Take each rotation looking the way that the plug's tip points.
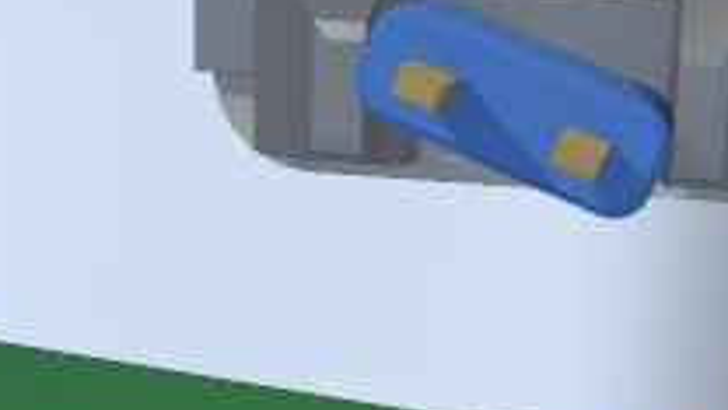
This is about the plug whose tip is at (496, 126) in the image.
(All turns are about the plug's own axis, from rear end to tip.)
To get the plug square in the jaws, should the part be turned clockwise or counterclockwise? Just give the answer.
clockwise
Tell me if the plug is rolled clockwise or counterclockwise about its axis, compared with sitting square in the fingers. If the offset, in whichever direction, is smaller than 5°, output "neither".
counterclockwise
